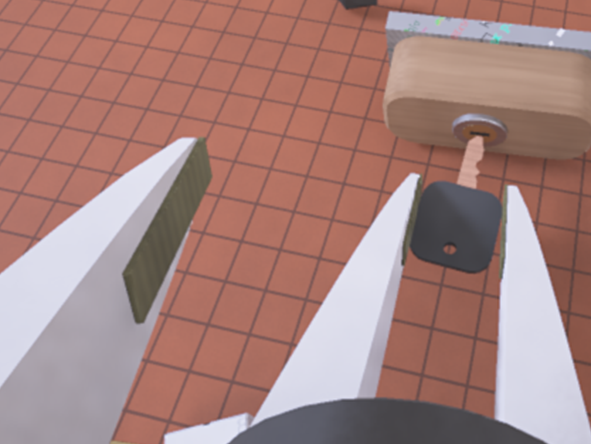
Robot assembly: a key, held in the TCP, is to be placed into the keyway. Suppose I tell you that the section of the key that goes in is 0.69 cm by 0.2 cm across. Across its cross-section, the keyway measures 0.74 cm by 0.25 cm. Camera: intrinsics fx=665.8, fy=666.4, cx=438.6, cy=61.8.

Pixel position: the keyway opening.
[479, 133]

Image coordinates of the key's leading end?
[479, 138]

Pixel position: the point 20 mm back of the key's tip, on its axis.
[466, 188]

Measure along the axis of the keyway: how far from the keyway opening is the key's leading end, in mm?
5 mm

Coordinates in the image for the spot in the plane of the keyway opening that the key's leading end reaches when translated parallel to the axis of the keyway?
[481, 125]

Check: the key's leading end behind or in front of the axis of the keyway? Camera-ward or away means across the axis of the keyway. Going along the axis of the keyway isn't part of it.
In front

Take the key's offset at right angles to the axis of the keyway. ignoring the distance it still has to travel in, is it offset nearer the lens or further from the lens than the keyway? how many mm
nearer the lens, 6 mm

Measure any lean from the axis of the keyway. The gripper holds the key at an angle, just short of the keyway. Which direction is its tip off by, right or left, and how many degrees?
Right, 7.7 degrees

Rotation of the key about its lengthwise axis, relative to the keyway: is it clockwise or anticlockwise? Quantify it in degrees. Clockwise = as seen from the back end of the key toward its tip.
Hard to tell from this view: somewhere between 5.0° clockwise and 29.0° anticlockwise. I'd look again from closer, or from another side.

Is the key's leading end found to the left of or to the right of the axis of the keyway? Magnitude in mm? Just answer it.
0 mm

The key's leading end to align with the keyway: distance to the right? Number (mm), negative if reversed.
0
